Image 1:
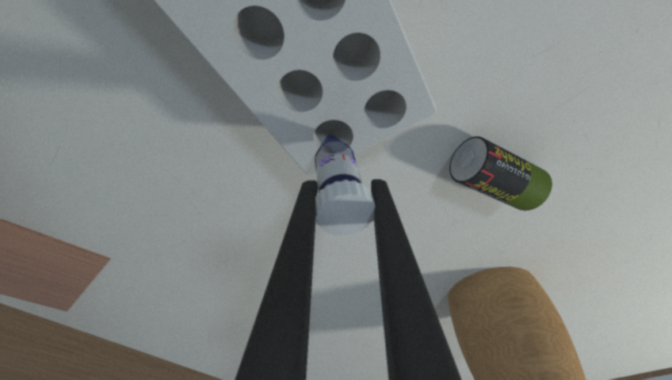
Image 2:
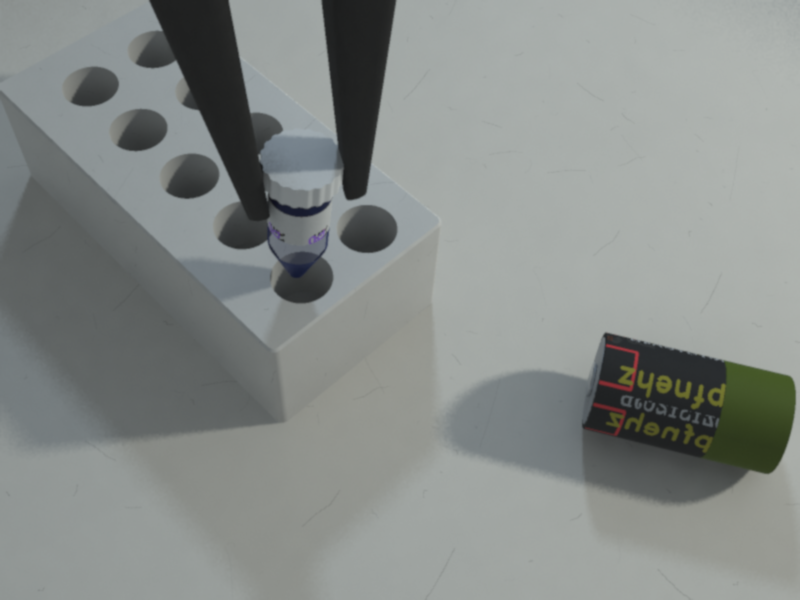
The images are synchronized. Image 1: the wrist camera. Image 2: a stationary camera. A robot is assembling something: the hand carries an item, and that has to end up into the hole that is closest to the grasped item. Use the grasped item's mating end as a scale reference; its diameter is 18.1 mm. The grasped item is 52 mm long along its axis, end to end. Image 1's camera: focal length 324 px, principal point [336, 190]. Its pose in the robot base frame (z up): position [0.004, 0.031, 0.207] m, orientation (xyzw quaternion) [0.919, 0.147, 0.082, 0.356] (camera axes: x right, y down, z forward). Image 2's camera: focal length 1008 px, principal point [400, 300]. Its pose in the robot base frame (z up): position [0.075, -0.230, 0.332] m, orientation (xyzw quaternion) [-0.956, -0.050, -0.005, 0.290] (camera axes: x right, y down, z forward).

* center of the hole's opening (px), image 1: [333, 137]
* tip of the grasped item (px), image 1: [330, 138]
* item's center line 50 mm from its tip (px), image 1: [345, 212]
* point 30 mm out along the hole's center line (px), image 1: [336, 176]
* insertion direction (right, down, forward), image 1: [-0.05, -0.68, 0.73]
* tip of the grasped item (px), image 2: [296, 272]
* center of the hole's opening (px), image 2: [301, 277]
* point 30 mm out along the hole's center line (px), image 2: [297, 217]
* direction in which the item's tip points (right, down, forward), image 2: [-0.11, 0.57, 0.81]
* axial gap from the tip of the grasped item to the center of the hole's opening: 2.0 mm
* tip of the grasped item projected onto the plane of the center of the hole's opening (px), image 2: [296, 276]
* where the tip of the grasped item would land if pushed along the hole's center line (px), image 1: [330, 136]
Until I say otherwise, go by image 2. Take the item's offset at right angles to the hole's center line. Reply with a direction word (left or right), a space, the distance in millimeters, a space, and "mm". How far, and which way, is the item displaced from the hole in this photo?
left 1.6 mm
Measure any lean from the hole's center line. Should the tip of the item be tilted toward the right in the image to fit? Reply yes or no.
yes
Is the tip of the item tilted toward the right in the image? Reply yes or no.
no
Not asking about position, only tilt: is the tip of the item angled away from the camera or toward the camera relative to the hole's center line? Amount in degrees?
toward, 0.7 degrees
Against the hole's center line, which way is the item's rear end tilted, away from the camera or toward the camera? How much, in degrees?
away, 0.7 degrees
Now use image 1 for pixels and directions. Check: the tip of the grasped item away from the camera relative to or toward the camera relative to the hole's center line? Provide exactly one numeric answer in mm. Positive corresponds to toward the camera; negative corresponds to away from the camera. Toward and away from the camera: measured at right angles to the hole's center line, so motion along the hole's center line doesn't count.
0.8
